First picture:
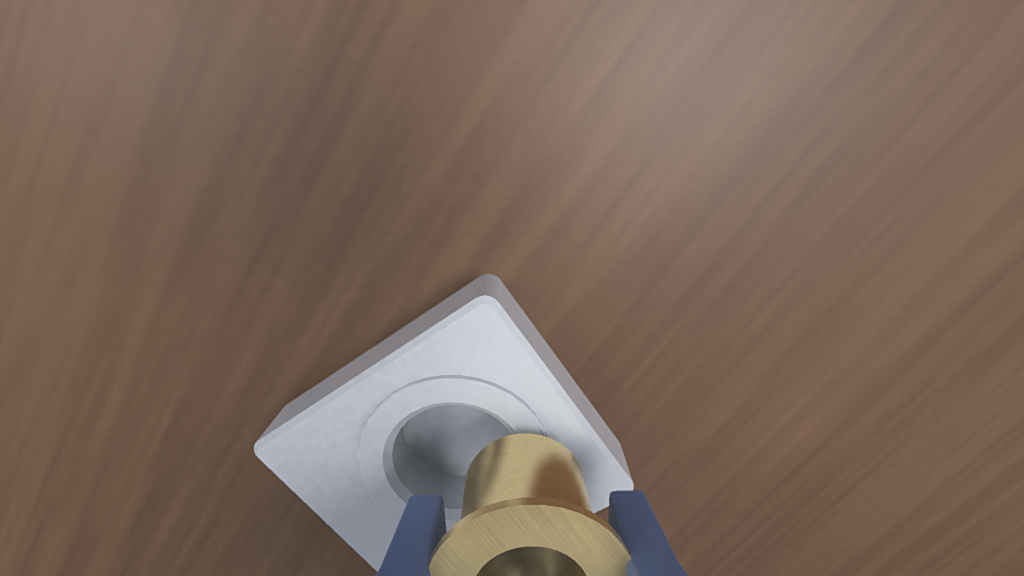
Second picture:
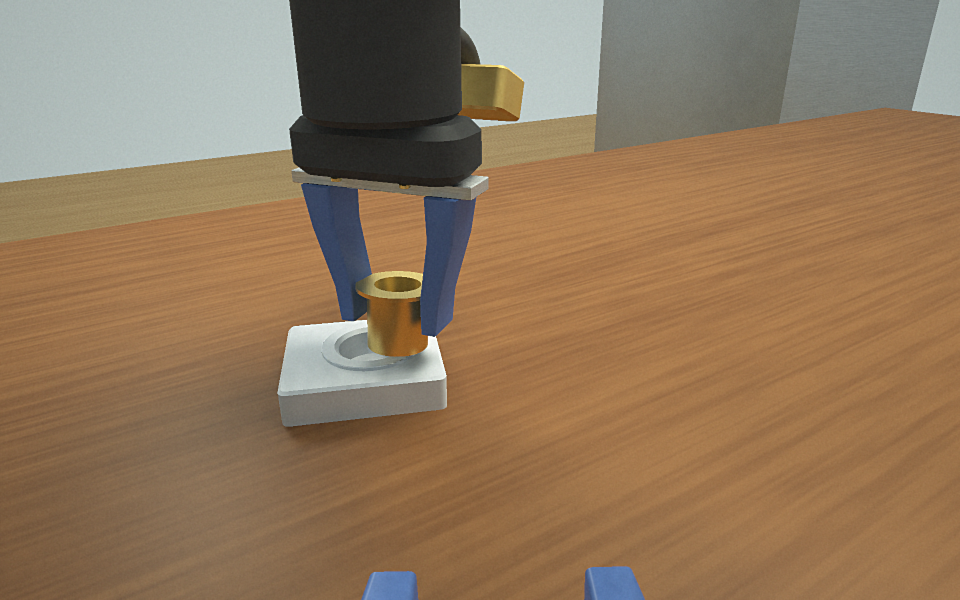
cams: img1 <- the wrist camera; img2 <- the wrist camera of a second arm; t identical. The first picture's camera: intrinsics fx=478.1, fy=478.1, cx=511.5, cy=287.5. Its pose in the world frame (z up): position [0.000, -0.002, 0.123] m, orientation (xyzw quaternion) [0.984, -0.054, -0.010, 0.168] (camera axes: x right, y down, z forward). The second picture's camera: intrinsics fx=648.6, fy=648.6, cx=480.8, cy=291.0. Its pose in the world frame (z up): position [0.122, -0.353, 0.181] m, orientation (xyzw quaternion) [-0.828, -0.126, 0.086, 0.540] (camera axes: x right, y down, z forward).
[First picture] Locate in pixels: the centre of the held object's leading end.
(524, 486)
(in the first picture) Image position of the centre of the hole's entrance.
(454, 464)
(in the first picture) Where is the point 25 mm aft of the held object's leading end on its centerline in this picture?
(529, 566)
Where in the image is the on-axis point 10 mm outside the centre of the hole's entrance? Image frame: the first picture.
(450, 492)
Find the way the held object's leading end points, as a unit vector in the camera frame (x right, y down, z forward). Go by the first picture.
[-0.01, -0.25, 0.97]
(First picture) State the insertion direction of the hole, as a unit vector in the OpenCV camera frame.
[0.00, -0.33, 0.94]
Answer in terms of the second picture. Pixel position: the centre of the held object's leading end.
(398, 343)
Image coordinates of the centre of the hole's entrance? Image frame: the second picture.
(371, 342)
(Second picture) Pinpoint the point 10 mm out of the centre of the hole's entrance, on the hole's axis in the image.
(369, 325)
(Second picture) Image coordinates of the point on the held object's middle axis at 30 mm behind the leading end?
(397, 287)
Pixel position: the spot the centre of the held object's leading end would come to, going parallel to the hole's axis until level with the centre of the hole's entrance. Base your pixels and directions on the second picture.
(398, 351)
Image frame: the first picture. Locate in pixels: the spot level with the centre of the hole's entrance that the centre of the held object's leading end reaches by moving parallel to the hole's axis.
(524, 473)
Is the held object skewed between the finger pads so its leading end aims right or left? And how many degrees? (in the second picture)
left, 1 deg
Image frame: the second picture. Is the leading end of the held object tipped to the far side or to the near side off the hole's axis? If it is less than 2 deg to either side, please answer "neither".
near side
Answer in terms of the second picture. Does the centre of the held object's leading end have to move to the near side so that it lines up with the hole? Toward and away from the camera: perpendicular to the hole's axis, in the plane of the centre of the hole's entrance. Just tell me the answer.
no
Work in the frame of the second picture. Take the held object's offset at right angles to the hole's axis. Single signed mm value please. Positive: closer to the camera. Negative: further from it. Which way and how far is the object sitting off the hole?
12.4
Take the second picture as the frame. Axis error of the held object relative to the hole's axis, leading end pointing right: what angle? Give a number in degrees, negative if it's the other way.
-3
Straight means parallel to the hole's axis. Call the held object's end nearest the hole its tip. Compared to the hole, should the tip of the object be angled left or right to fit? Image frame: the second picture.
Right.
